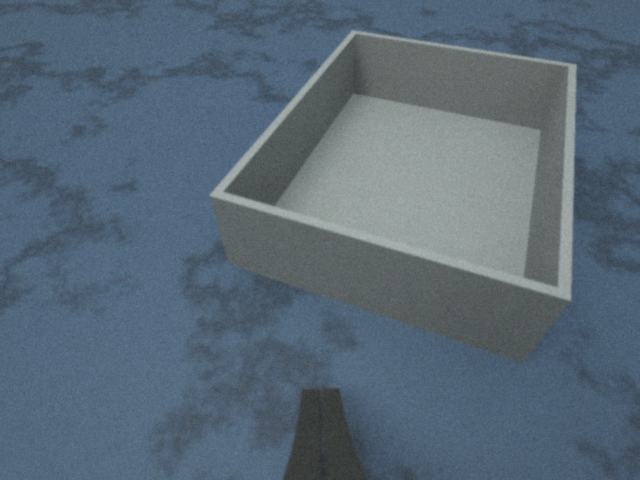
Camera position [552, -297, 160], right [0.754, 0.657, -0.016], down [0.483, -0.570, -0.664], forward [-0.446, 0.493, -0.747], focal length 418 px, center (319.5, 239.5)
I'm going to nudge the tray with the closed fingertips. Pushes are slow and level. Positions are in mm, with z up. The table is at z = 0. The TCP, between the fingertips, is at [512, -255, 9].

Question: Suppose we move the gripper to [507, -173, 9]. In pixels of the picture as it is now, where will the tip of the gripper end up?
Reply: [427, 258]

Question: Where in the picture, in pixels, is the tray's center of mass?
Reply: [414, 167]

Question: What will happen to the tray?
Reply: It slides, and turns counterclockwise by about 10° (seen from above).
